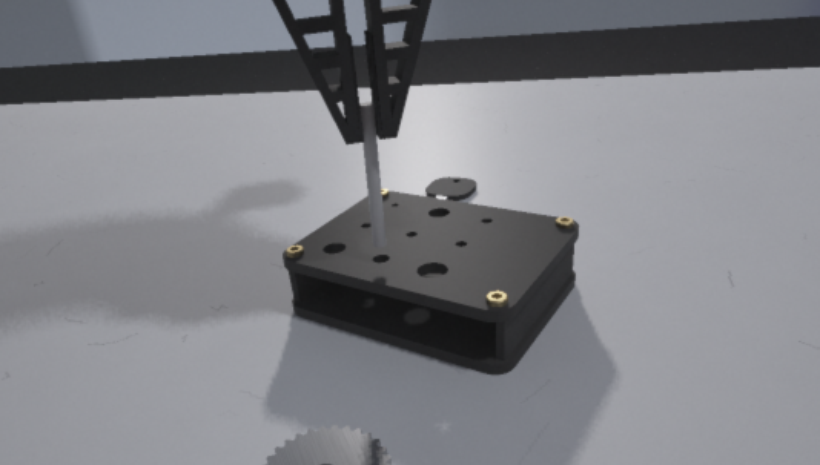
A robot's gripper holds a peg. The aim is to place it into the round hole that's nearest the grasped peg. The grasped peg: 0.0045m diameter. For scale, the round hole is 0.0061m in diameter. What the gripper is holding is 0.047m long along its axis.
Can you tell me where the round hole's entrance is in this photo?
(381, 258)
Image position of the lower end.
(379, 244)
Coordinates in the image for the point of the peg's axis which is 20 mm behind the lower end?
(374, 188)
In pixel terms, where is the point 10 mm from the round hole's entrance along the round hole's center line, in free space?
(378, 232)
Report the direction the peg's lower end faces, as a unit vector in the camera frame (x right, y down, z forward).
[0.08, 0.86, 0.50]
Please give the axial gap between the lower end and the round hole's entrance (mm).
6.1 mm
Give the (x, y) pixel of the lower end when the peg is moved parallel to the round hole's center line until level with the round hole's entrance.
(381, 260)
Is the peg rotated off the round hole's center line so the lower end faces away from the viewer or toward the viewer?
Toward
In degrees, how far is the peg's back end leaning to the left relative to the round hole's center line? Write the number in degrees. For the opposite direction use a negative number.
-1
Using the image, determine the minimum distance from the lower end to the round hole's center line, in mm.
1.5 mm
